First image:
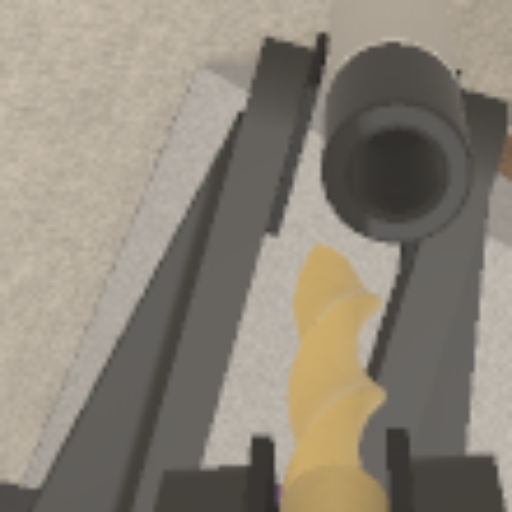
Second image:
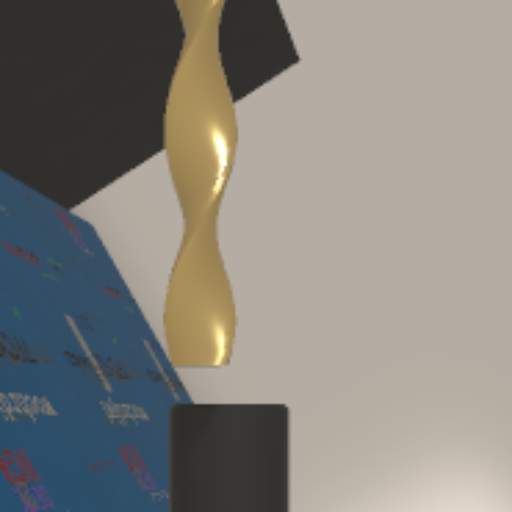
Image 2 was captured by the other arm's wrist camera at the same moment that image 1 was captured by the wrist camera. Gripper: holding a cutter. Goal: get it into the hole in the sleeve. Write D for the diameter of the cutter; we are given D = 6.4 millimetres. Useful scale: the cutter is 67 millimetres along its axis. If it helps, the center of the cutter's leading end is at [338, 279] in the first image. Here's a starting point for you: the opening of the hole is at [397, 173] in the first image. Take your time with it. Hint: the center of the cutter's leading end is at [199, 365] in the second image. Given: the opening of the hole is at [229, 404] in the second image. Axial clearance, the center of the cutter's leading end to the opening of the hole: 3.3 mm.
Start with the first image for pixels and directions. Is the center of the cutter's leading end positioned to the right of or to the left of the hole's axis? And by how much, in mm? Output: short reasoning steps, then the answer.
Leading end at [338, 279], hole at [397, 173]
Gap along the axis ≈ 3.3 mm
Pushed straight in, it lands at [338, 264]
Its miss has a component of 60.2 px to the left
Scale that way ≈ 13.33 px/mm
Offset = 60.2 / 13.33 = 4.5 mm
Answer: left, 4.5 mm
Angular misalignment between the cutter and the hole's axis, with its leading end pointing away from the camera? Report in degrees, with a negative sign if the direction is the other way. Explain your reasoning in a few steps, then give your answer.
Leading end at [338, 279]
30 mm back along its center line: [335, 456]
If it were straight, that would be at [333, 451]
The difference has a component of 5.5 px further from the camera
At about 15.11 px/mm, that's 5.5 / 15.11 = 0.4 mm
Its back end leans asin(0.4 / 30) = 1° that way, so its leading end points nearer to the camera
Answer: -1
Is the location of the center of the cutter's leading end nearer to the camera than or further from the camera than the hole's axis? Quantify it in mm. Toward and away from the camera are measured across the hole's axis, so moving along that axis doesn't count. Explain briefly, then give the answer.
The first image: leading end at [338, 279], hole at [397, 173]
The second image: leading end at [199, 365], hole at [229, 404]
Let g be the gap along the axis, d the offset away from the first image's camera, and s the offset to the right in the first image
s ≈ -4.5 mm
In the first image it looks 7.5 mm out along the axis: 0.3 g + 0.95 d + 0.05 s = 7.5
In the second image it looks 3.4 mm out along the axis: 1.0 g + 0.01 d = 3.4
Solving: g = 3.3 mm, d = 7.1 mm
Answer: further, 7.1 mm
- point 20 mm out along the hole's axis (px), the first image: [403, 265]
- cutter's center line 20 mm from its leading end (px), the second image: [201, 131]
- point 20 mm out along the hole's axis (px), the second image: [229, 188]
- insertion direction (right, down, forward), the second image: [0.00, 1.00, 0.09]
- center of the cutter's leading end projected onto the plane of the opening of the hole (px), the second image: [199, 402]
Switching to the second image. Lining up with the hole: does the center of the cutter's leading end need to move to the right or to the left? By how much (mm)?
right, 2.7 mm
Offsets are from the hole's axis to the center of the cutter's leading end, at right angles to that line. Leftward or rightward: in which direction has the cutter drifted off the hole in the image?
Leftward
